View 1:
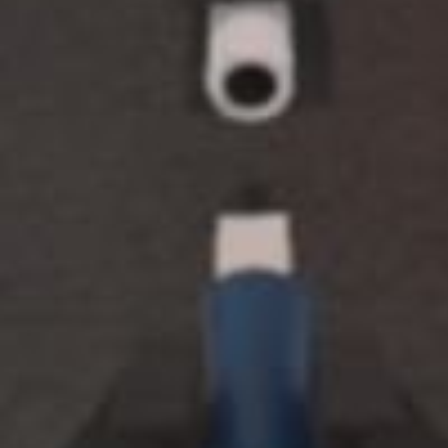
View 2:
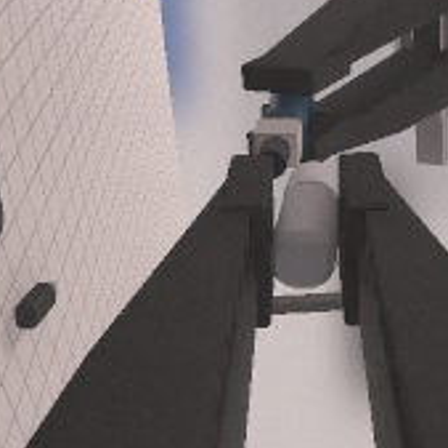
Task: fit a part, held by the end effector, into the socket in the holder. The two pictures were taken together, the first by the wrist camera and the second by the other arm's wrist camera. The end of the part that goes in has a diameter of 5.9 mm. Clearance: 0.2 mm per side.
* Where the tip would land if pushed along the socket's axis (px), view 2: (263, 186)
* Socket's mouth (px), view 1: (250, 86)
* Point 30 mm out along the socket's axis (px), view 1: (251, 259)
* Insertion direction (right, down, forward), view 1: [-0.02, -0.56, 0.83]
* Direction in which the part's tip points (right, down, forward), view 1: [-0.02, -0.56, 0.83]
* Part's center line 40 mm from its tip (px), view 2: (291, 103)
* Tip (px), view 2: (270, 164)
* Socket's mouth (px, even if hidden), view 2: (314, 186)
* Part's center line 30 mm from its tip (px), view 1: (256, 404)
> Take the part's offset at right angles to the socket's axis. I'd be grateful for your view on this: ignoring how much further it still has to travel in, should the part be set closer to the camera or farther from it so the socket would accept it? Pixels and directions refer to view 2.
closer
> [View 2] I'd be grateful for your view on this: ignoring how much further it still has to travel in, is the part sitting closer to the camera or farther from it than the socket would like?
farther
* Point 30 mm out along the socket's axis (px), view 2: (324, 130)
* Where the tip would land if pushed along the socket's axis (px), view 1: (253, 150)
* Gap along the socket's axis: 10.3 mm
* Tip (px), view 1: (254, 204)
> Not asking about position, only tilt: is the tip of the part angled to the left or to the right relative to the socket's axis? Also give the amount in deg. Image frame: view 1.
0 degrees
